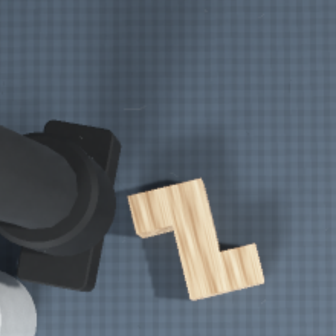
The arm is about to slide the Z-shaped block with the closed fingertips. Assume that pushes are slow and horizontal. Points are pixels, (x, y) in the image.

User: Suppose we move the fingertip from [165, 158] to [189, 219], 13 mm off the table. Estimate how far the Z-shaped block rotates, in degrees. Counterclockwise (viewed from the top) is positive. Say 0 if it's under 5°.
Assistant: 0
